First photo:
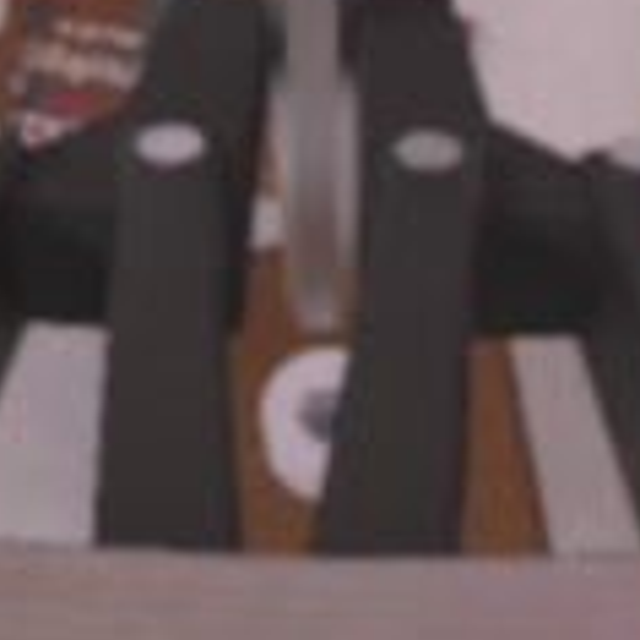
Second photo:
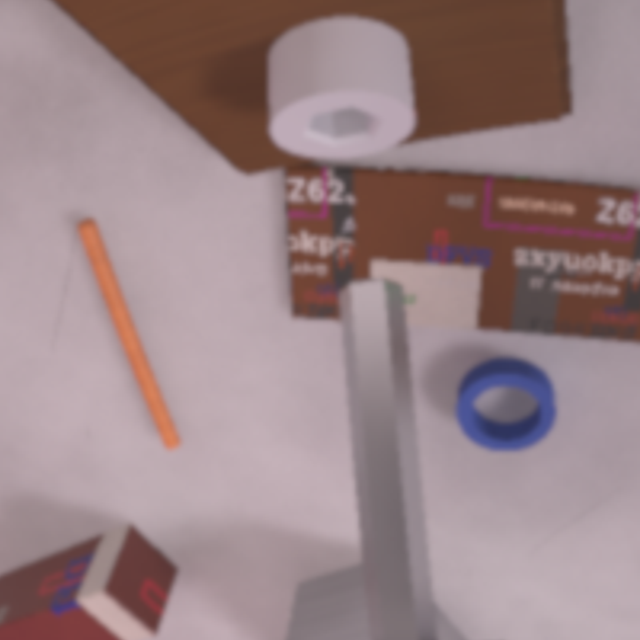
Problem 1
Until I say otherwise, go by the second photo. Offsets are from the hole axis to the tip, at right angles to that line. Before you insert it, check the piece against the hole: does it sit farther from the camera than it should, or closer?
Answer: Farther
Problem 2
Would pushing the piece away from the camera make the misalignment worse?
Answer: Yes
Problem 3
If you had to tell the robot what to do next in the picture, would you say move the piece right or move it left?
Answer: I'd say move it left.
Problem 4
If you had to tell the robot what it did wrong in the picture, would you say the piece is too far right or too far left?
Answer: I'd say it's too far right.
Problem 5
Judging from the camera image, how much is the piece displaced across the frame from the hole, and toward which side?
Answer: 2.1 mm toward the right
